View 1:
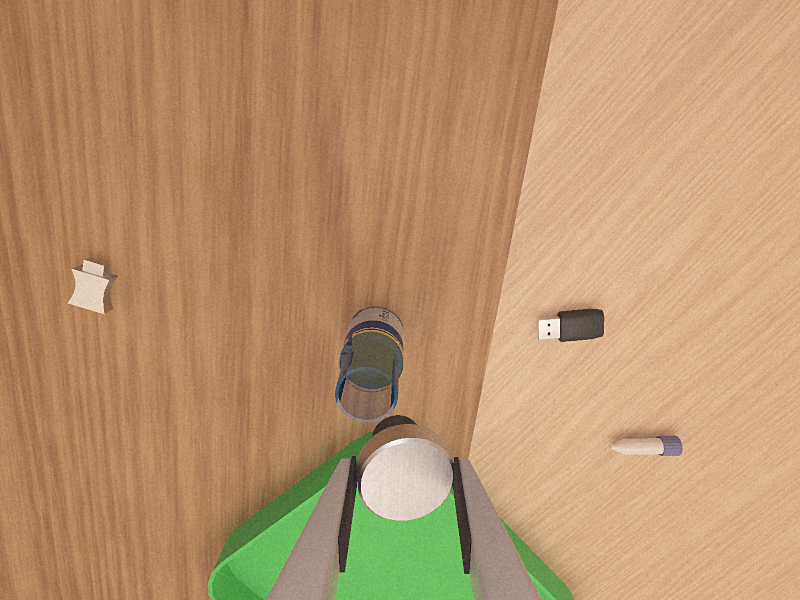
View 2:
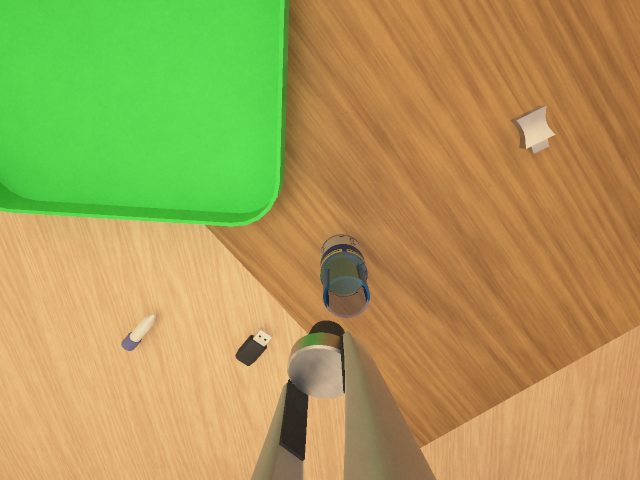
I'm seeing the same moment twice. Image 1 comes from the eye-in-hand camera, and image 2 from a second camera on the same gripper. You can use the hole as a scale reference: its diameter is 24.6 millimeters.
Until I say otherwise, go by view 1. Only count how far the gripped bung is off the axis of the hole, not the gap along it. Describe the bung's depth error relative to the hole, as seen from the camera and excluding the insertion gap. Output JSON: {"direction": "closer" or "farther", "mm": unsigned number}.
{"direction": "farther", "mm": 1}
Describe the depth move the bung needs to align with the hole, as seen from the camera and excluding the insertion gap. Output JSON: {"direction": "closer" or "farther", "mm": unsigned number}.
{"direction": "closer", "mm": 1}
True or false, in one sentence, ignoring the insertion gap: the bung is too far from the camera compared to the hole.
True, it is too far from the camera.
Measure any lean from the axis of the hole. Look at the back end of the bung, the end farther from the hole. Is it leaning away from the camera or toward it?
Toward it
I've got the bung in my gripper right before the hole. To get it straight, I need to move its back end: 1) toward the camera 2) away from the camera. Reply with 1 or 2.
2
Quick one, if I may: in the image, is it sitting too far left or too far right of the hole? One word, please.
right
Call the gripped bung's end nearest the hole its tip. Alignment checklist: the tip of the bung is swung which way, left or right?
left
